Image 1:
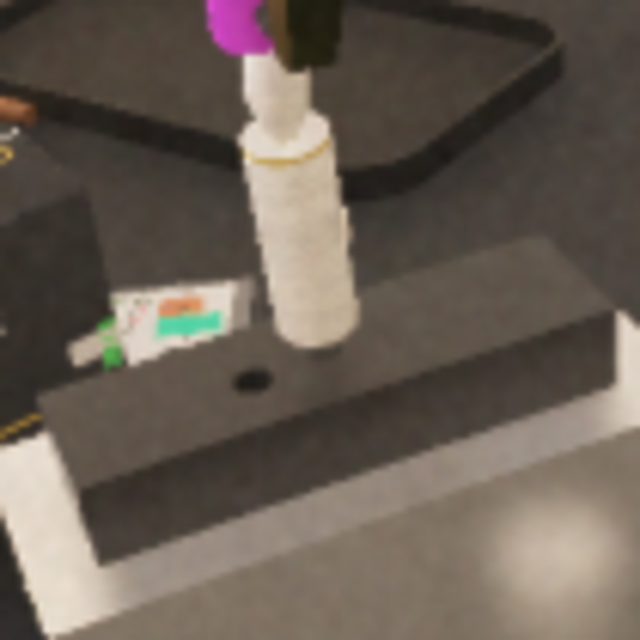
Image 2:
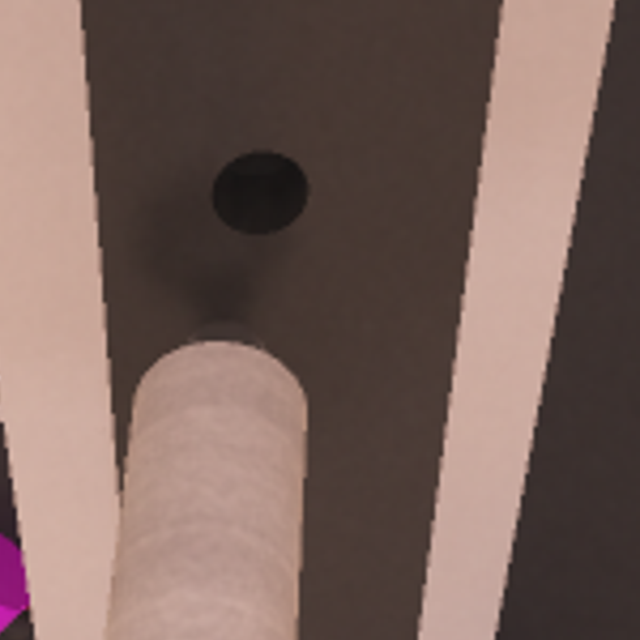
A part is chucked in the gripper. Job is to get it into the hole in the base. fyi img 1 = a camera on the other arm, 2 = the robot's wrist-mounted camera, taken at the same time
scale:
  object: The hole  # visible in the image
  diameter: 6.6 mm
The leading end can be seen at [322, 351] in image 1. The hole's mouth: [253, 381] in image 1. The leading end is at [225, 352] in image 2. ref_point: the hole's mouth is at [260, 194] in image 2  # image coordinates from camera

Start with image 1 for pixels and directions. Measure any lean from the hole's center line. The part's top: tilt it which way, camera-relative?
Away from the camera.
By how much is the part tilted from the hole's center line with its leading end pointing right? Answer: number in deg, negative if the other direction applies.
1
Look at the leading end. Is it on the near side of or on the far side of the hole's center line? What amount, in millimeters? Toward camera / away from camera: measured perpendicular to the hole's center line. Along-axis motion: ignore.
0 mm
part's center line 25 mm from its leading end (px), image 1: [299, 221]
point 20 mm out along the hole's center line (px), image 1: [233, 272]
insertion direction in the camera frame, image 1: [0.06, 0.74, 0.67]
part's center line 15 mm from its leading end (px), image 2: [212, 496]
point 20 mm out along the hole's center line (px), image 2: [271, 400]
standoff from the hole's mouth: 3 mm
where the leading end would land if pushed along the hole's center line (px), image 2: [224, 323]
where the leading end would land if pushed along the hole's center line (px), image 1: [325, 367]
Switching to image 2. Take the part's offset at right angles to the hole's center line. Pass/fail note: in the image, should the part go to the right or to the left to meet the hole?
To the right
